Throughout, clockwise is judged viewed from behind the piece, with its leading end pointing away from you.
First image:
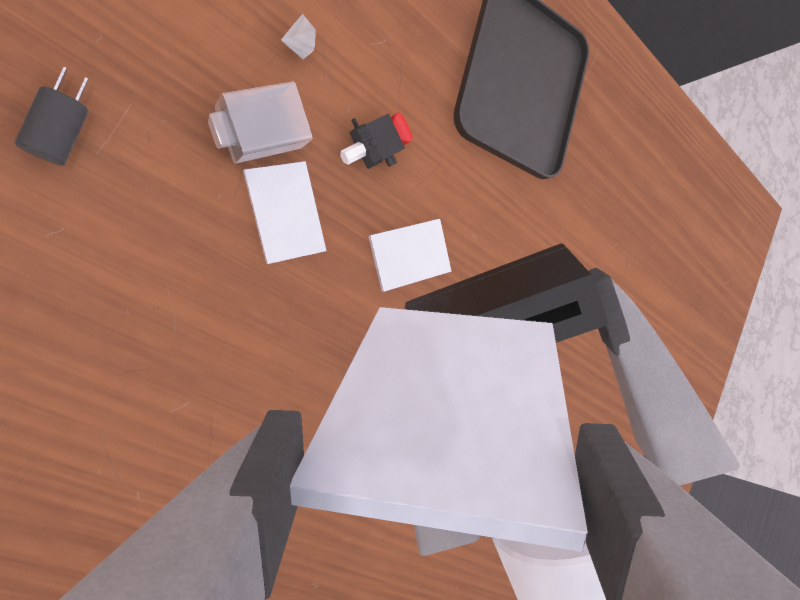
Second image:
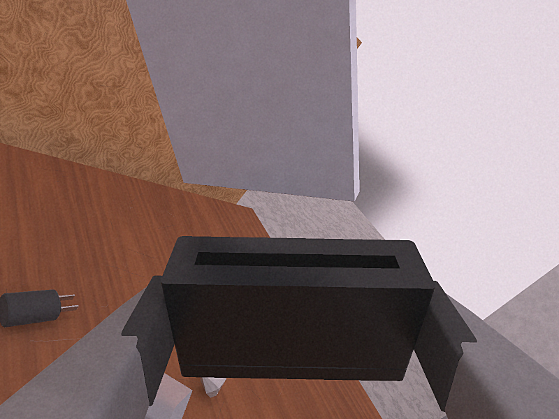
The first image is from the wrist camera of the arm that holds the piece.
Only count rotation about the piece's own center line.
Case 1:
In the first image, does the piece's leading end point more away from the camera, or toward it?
away
